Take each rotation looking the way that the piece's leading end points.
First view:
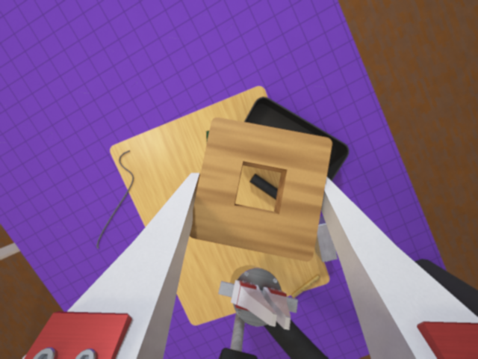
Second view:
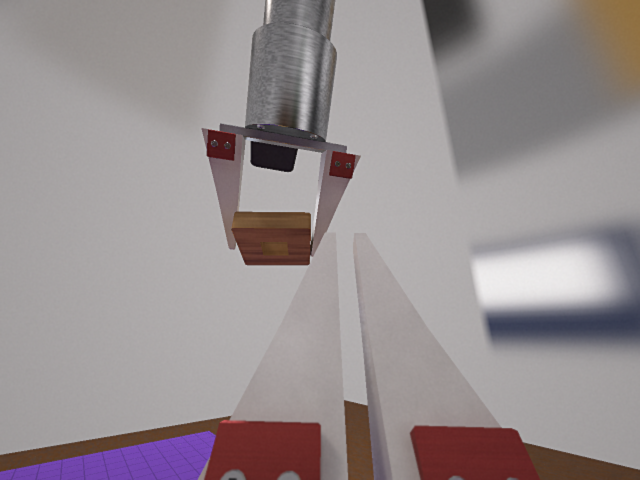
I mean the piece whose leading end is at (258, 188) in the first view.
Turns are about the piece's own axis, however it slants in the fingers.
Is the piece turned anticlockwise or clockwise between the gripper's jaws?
clockwise
